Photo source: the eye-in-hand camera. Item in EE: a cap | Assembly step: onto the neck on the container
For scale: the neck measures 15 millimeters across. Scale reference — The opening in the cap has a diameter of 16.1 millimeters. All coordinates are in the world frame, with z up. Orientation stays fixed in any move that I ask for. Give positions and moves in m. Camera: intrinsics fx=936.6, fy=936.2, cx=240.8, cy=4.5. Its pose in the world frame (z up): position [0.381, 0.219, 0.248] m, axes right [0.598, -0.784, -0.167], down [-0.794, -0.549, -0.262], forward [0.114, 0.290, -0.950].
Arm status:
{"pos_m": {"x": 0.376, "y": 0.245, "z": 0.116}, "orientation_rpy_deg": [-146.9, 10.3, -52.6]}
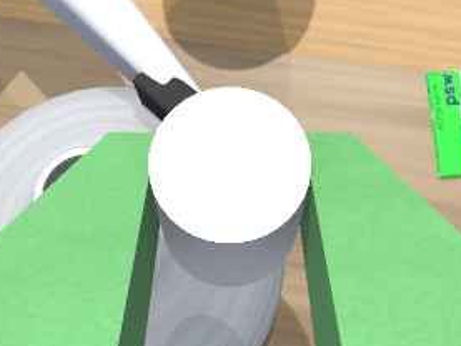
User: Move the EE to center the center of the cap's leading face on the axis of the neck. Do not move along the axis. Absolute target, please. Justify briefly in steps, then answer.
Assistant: Now at {"x": 0.376, "y": 0.245, "z": 0.116}
Move by {"x": -0.010, "y": 0.019, "z": 0.003}
x: 0.376 - 0.010 = 0.366
y: 0.245 + 0.019 = 0.264
z: 0.116 + 0.003 = 0.119
=> {"x": 0.366, "y": 0.264, "z": 0.119}
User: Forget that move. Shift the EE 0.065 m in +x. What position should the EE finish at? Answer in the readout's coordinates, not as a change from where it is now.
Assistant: {"x": 0.441, "y": 0.245, "z": 0.116}
